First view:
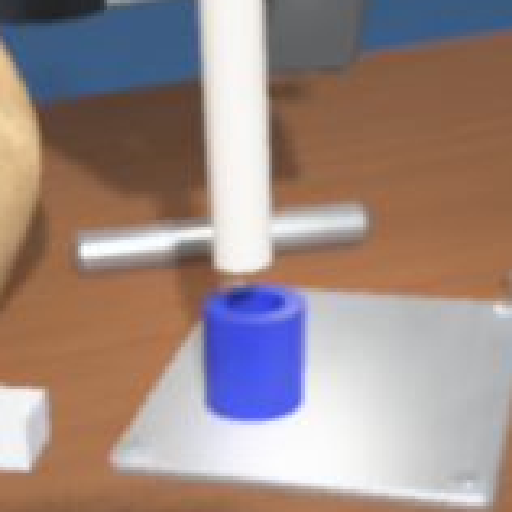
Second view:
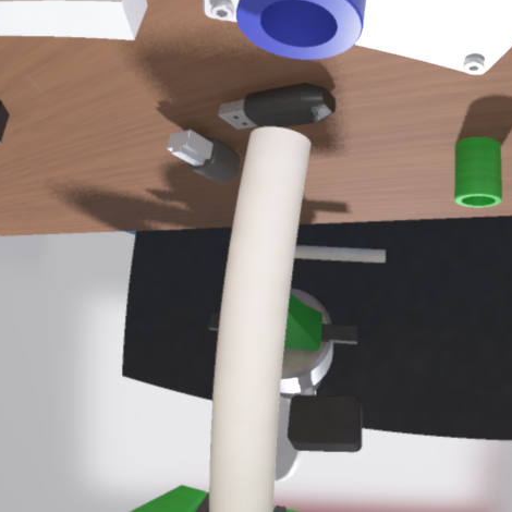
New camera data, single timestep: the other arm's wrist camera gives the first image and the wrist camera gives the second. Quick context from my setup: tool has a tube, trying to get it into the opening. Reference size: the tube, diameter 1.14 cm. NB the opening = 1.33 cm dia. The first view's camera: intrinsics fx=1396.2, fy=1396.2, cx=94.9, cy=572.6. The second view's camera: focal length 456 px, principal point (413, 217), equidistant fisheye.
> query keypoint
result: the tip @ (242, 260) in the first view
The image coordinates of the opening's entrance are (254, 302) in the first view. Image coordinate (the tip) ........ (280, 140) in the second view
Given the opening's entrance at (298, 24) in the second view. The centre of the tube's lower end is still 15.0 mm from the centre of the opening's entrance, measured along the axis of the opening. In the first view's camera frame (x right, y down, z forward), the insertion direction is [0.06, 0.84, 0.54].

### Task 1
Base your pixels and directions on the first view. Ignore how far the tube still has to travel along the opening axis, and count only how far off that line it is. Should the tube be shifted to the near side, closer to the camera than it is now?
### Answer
No
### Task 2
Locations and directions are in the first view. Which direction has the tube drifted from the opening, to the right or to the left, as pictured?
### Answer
It has drifted to the left.
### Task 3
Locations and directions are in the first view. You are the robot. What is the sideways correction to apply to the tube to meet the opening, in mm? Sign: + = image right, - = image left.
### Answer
+2.4 mm
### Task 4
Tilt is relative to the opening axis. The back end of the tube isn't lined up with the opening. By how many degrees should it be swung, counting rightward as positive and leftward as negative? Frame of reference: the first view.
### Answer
+2.5°
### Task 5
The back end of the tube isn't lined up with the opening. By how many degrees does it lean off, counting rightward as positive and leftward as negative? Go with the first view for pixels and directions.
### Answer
-2.5°
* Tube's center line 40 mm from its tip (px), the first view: (232, 49)
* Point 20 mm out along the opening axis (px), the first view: (254, 209)
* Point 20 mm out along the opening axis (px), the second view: (279, 130)
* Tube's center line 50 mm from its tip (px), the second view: (244, 419)
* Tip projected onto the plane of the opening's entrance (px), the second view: (292, 71)
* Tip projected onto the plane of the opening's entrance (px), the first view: (242, 331)
